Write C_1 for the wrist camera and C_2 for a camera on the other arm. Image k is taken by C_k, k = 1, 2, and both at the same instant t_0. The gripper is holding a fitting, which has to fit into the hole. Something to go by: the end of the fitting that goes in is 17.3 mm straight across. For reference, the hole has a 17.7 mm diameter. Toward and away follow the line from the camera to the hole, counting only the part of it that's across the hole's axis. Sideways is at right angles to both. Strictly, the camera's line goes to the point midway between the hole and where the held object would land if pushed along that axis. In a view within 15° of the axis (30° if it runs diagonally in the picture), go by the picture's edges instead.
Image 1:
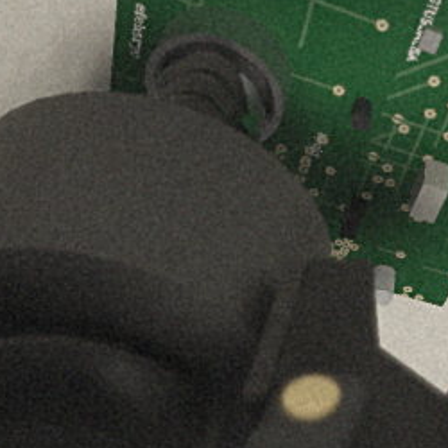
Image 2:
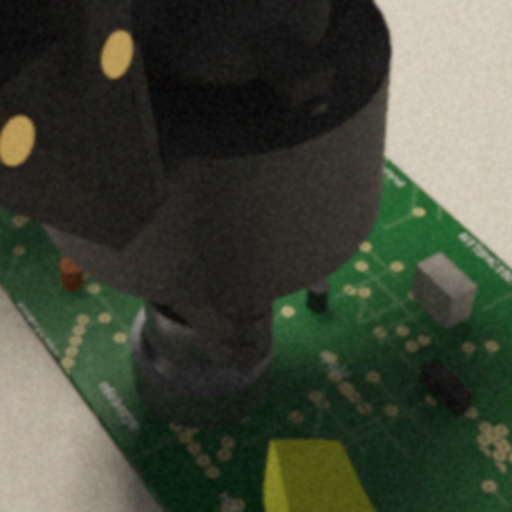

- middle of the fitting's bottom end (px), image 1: (211, 103)
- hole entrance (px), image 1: (215, 95)
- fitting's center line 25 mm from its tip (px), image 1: (170, 207)
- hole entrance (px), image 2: (201, 338)
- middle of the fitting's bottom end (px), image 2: (202, 328)
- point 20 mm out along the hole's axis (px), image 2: (204, 248)
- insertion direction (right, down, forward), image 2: [0.05, 0.69, 0.72]
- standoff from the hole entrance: 2.3 mm
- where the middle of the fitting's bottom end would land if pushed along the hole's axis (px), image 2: (201, 338)
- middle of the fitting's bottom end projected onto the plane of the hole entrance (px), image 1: (215, 95)

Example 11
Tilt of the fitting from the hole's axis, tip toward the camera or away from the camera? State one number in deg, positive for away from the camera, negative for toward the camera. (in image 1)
0

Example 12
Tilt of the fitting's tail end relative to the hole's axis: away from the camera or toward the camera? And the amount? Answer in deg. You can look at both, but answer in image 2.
0 deg
